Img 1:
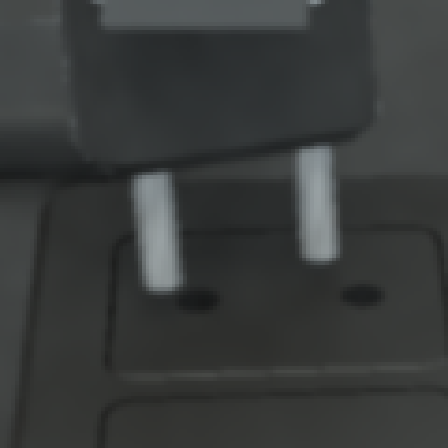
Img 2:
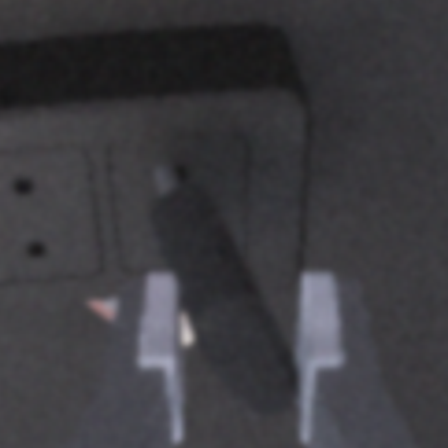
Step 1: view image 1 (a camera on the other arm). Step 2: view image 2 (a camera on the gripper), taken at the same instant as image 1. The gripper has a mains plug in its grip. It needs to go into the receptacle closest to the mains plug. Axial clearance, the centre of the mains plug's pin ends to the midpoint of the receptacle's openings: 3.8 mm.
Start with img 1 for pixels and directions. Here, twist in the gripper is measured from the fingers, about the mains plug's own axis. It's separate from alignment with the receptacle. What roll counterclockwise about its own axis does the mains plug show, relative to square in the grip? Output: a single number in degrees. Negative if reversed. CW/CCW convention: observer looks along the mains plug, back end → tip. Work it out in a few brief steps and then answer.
Across its tip, its midline runs from [145, 290] to [336, 254]
Square in the fingers, that would run from [140, 277] to [344, 266]
So it's rolled about 21° counterclockwise
=> 21
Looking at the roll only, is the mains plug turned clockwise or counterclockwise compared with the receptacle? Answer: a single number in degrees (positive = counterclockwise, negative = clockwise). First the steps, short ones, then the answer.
Across its tip, its midline runs from [145, 290] to [336, 254]
Matched to the receptacle, that would run from [140, 277] to [344, 266]
So it's rolled about 21° counterclockwise
=> 21
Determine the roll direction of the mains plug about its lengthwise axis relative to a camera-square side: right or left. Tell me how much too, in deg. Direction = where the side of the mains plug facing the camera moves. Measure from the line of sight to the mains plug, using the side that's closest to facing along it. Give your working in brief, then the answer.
Across its tip, its midline runs from [145, 290] to [336, 254]
Square to the camera, that would run from [140, 279] to [343, 264]
So it's rolled about 18° right
=> 18 deg right
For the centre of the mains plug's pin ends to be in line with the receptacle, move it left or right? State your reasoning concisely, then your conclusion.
Tip at [243, 272], receptacle at [280, 298]
Gap along the axis ≈ 3.8 mm
Pushed straight in, it lands at [245, 299]
Its miss has a component of 35.9 px left
Scale that way ≈ 8.69 px/mm
Offset = 35.9 / 8.69 = 4.1 mm
=> Right
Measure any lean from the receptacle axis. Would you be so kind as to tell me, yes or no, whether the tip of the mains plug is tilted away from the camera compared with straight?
No
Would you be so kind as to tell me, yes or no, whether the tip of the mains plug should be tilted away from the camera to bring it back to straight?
Yes
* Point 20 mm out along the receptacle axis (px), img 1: [272, 149]
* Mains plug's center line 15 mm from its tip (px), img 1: [231, 148]
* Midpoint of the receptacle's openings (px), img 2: [181, 206]
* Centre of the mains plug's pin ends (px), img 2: [180, 202]
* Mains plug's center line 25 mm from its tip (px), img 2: [211, 270]
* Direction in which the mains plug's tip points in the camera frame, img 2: [-0.30, -0.67, 0.68]
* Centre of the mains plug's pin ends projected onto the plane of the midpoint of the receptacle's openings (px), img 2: [179, 192]
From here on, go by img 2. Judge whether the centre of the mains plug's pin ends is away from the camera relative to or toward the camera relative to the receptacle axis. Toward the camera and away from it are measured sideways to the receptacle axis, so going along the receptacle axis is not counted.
Toward
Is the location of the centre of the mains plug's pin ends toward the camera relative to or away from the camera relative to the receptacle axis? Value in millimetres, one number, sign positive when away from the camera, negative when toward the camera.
-4.1
